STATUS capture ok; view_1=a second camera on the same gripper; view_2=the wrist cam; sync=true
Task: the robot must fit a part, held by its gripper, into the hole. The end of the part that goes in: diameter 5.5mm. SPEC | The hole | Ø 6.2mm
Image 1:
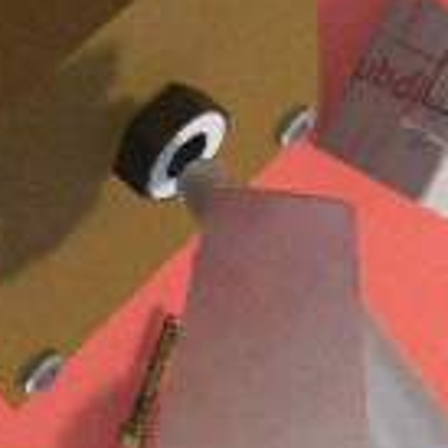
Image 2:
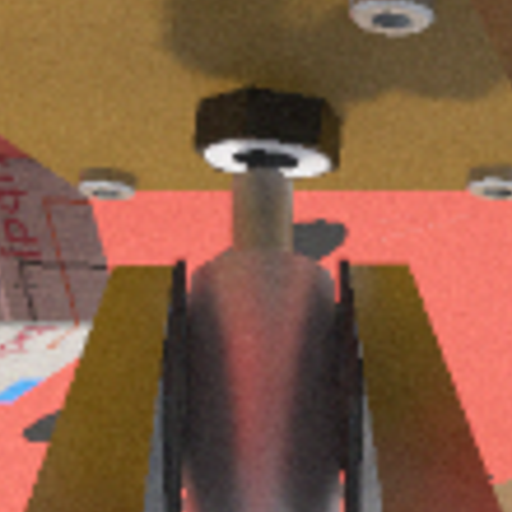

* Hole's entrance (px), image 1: [187, 156]
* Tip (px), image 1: [194, 172]
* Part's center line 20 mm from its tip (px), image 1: [292, 313]
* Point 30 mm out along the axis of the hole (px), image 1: [404, 340]
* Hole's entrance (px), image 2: [266, 159]
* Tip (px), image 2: [261, 178]
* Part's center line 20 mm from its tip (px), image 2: [261, 382]
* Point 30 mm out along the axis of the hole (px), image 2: [237, 499]
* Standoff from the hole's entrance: 1.9 mm
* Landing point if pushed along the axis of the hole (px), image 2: [263, 157]
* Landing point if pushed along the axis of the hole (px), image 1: [181, 161]
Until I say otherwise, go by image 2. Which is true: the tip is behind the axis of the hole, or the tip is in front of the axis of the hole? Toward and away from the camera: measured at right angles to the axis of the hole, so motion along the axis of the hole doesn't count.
In front
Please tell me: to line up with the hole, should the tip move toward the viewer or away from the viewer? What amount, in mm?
0.8 mm away
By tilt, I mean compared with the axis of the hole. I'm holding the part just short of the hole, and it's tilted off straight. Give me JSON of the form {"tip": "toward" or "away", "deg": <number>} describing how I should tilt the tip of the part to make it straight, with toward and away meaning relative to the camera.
{"tip": "toward", "deg": 18}
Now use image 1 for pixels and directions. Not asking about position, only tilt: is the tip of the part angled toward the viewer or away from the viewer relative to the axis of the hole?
Away
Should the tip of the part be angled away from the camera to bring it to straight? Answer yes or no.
no
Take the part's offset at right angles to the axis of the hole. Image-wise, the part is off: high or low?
Low
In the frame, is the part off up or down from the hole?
down
